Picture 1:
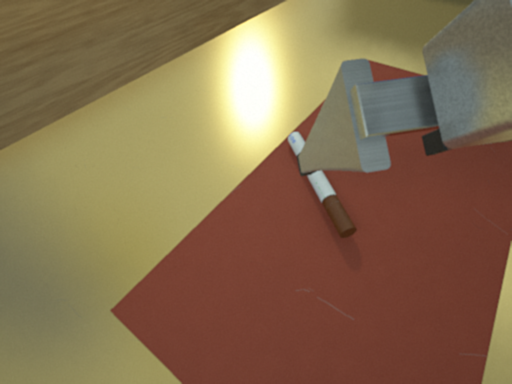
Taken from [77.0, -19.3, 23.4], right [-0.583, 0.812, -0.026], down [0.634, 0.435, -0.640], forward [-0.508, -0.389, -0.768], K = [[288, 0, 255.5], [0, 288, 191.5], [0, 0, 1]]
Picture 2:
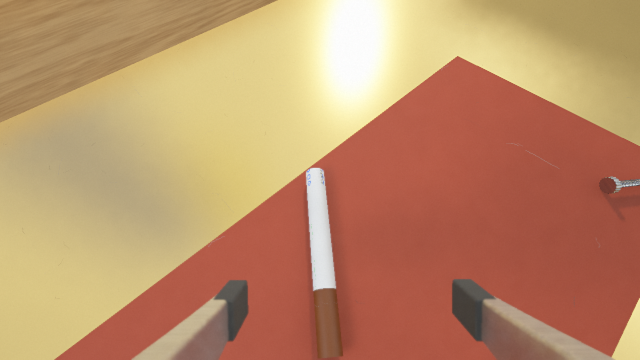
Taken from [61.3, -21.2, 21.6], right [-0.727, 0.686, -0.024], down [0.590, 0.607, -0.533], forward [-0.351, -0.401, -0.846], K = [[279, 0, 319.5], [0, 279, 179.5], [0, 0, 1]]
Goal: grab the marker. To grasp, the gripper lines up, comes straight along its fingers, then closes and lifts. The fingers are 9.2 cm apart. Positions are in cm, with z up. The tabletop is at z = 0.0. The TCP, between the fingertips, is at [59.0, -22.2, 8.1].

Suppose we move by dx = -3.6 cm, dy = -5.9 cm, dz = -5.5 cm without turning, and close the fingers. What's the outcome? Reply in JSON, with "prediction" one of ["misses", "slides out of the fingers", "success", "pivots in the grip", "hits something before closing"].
{"prediction": "misses"}

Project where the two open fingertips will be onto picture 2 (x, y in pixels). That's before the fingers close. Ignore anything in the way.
[259, 213] and [381, 212]

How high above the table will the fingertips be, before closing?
2.6 cm

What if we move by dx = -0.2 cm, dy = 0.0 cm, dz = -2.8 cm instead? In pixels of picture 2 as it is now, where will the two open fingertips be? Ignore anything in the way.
[263, 303] and [433, 303]

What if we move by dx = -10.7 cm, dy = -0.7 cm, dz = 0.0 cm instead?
[386, 157] and [542, 155]
